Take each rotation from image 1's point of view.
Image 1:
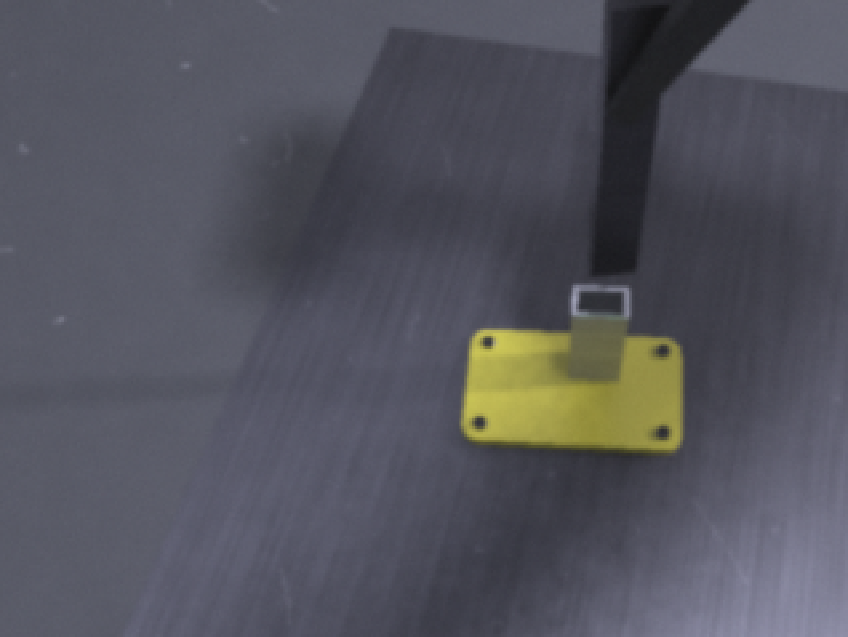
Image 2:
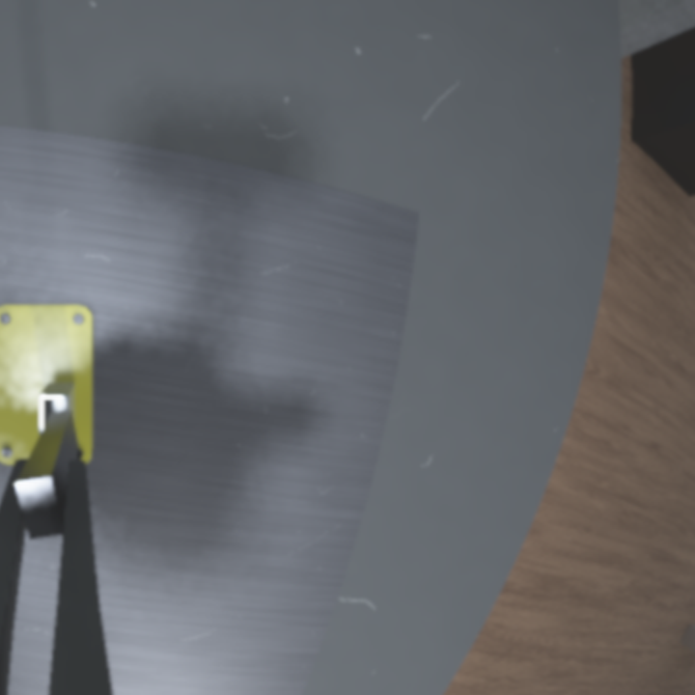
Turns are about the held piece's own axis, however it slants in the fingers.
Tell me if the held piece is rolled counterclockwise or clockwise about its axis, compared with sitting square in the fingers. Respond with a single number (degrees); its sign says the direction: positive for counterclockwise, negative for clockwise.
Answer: +11.2
